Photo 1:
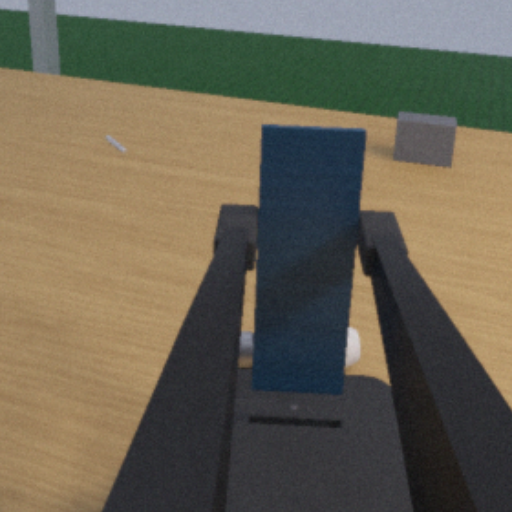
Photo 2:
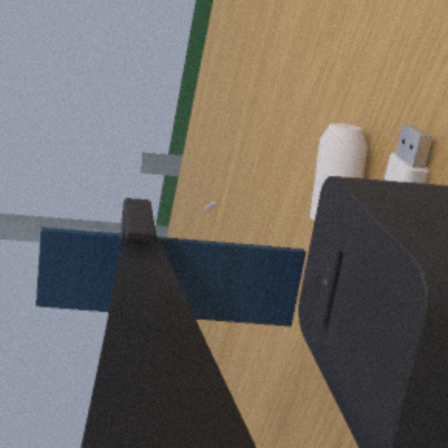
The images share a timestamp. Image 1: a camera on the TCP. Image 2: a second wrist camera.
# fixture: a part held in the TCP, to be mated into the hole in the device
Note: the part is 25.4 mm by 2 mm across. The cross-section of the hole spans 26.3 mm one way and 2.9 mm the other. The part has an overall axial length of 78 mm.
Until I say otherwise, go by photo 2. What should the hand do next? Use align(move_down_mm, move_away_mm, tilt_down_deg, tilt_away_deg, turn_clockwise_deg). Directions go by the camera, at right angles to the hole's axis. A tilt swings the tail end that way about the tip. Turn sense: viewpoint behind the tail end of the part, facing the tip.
align(0.0, 0.1, 0, 0, 0)
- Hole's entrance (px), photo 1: (294, 420)
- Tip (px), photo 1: (296, 390)
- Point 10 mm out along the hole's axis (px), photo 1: (296, 391)
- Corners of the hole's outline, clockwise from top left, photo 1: (249, 414), (340, 419), (341, 426), (248, 421)
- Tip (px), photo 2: (298, 288)
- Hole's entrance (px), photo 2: (332, 291)
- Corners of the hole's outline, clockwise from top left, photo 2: (338, 249), (342, 254), (326, 331), (322, 325)
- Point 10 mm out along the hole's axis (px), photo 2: (299, 288)
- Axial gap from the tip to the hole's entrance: 11 mm
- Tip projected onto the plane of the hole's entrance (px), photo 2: (332, 290)
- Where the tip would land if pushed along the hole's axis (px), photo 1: (294, 420)
